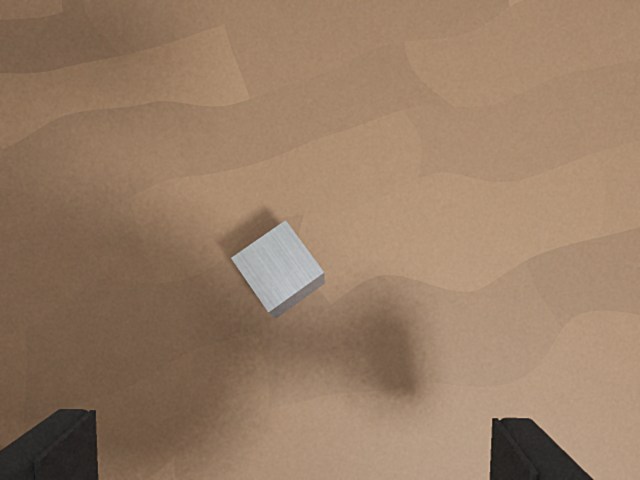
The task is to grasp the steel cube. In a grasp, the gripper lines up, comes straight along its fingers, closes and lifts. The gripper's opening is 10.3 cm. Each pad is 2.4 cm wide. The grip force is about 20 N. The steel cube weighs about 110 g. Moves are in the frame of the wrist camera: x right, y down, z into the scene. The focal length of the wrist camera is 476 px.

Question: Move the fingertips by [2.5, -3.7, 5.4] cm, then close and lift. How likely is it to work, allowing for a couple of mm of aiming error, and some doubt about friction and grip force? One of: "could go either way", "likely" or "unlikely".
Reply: could go either way
